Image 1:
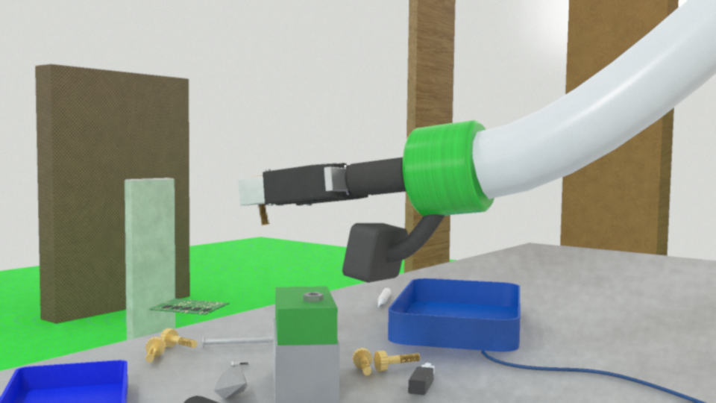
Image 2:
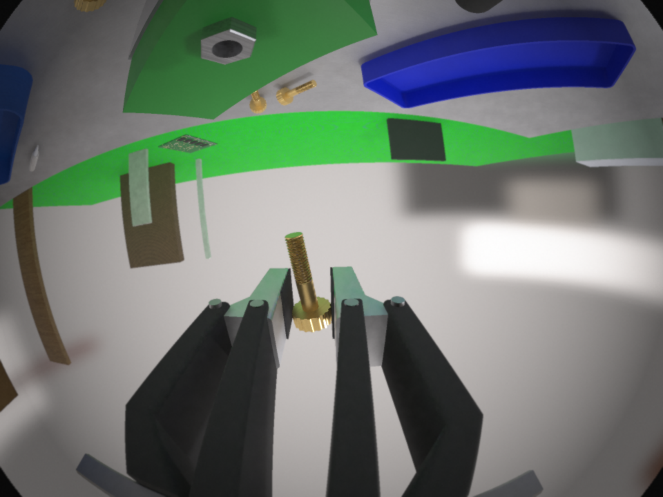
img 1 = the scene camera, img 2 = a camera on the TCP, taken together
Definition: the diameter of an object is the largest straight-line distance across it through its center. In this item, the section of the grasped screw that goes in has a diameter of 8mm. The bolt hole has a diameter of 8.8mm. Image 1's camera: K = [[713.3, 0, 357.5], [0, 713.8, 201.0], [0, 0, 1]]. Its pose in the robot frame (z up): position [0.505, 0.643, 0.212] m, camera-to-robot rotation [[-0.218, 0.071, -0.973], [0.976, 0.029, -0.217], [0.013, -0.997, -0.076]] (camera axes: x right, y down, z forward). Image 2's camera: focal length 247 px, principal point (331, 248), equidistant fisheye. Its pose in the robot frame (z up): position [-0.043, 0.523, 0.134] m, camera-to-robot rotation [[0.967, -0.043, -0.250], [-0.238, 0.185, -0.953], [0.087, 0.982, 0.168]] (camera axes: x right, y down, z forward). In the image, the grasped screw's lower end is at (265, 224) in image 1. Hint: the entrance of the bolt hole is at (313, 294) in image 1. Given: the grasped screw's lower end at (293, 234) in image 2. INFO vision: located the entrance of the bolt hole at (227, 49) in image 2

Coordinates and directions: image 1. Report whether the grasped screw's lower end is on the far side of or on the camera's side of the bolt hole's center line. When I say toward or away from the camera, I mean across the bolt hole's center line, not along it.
far side

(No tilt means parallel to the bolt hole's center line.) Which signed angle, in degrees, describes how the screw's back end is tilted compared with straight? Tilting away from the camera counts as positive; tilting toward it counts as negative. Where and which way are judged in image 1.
+2°

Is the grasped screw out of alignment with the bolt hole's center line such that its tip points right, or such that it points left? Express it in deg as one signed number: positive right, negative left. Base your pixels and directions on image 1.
11

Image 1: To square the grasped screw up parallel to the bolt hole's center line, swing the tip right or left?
left

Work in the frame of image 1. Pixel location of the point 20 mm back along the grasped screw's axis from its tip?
(261, 202)

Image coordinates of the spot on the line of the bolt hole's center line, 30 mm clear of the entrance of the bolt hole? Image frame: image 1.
(313, 259)

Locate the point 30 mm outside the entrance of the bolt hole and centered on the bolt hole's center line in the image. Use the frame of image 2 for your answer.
(225, 145)

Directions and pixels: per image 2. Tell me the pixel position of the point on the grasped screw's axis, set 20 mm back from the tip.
(303, 277)

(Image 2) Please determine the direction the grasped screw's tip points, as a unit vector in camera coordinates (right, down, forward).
[-0.16, -0.92, -0.34]

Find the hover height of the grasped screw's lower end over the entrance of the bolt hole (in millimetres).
58.0

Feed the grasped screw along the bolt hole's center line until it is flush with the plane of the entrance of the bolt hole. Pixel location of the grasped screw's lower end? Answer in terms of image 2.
(282, 101)

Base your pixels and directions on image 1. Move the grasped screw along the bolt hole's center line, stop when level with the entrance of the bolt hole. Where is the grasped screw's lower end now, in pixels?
(265, 290)

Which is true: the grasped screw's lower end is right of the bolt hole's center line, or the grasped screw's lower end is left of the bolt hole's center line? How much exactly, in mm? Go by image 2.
18.8 mm right

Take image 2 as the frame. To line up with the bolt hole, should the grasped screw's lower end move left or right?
left

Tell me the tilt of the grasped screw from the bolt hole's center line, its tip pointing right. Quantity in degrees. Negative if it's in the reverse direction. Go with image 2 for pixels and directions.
-7
